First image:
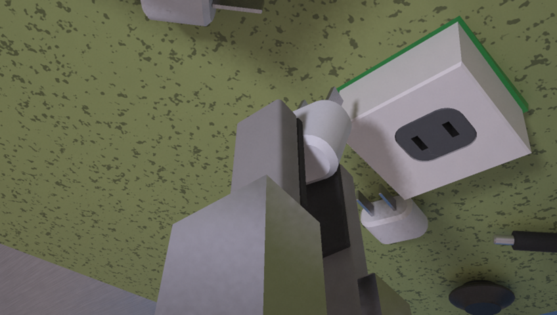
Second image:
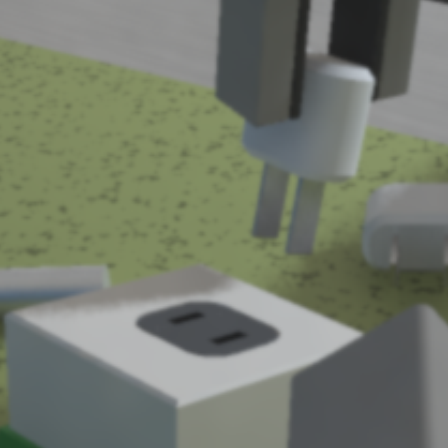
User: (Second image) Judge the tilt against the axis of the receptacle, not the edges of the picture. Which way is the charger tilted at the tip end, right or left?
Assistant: Left
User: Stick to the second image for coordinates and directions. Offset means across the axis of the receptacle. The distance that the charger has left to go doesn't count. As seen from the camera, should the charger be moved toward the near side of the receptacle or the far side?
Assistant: near
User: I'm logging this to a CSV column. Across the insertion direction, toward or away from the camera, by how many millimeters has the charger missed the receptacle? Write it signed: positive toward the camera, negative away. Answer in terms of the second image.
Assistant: -42
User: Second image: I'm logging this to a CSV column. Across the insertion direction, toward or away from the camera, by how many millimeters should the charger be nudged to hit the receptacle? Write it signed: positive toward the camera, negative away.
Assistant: 42
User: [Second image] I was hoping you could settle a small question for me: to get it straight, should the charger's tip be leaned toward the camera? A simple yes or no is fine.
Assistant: No
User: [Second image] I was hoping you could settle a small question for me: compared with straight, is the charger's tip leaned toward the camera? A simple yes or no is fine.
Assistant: Yes
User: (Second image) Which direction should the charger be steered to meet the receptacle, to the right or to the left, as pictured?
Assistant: It should be steered to the left.
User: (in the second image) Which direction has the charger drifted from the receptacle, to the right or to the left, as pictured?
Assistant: It has drifted to the right.
